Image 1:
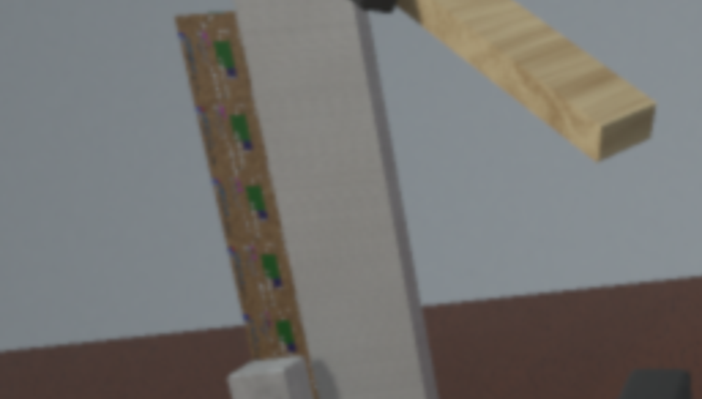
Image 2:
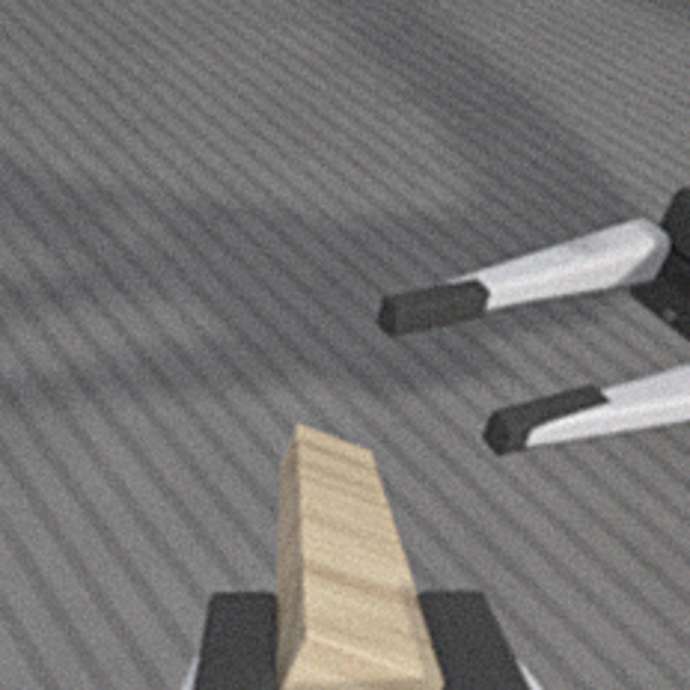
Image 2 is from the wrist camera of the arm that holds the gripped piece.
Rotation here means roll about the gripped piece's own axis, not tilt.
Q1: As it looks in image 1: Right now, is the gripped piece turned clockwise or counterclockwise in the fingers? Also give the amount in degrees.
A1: 22.2° counterclockwise

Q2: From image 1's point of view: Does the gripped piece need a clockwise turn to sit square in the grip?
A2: yes

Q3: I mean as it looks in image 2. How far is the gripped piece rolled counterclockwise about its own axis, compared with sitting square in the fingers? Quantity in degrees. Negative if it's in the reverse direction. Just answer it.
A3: -22.2
